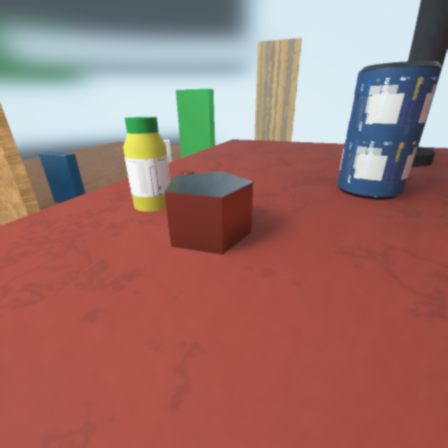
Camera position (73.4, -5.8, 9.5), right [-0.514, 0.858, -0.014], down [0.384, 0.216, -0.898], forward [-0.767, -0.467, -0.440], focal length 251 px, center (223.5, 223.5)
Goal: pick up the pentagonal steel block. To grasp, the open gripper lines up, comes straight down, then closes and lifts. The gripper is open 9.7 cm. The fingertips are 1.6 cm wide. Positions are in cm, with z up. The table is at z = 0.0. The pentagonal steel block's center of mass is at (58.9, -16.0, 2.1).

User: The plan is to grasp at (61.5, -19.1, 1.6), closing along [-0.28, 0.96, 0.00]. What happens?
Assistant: A finger hits the pentagonal steel block on the way in.
